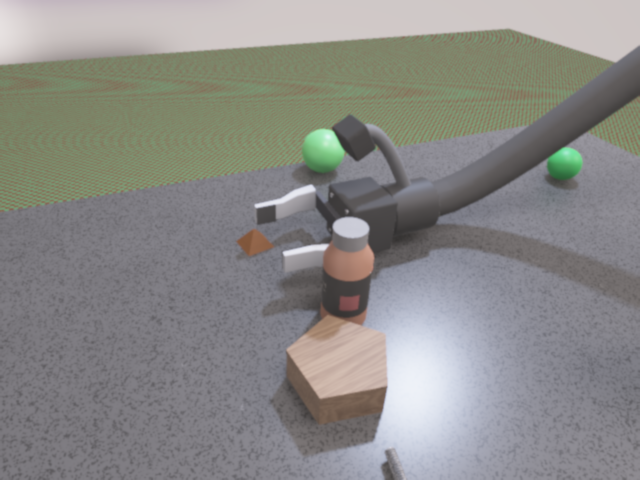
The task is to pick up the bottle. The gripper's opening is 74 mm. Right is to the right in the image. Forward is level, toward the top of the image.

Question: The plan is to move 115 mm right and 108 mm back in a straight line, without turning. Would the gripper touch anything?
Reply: Yes
